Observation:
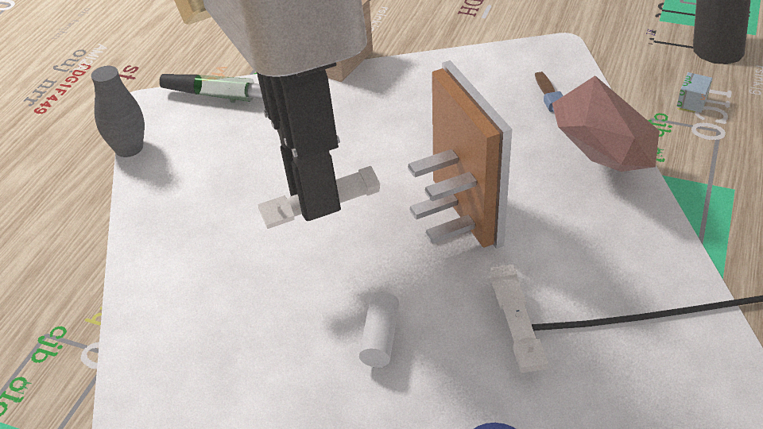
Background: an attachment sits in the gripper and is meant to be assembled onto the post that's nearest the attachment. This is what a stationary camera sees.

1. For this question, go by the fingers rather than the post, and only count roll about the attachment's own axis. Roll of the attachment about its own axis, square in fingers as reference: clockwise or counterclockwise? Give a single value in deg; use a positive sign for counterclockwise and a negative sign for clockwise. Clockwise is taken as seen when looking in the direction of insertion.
-28
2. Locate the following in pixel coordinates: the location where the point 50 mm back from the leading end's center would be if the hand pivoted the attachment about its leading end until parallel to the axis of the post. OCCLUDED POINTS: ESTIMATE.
(300, 203)
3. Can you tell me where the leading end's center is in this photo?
(375, 178)
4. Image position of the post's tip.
(410, 171)
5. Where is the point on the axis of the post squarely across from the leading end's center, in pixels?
(375, 182)
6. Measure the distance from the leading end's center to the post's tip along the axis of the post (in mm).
24 mm
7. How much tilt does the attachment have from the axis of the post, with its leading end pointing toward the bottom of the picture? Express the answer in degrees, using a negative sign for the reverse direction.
0
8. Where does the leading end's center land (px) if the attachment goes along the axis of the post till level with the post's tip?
(410, 166)
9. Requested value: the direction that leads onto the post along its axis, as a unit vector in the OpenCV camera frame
[0.91, -0.32, 0.26]
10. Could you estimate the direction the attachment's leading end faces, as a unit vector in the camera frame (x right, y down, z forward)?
[0.91, -0.32, 0.26]
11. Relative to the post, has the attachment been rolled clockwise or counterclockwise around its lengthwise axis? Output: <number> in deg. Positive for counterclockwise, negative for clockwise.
-17
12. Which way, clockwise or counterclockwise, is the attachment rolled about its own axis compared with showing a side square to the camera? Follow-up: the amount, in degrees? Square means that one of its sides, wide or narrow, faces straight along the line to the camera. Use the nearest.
Counterclockwise, 29°
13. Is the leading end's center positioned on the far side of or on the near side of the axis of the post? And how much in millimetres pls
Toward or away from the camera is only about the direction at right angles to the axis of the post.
Near side, 3 mm
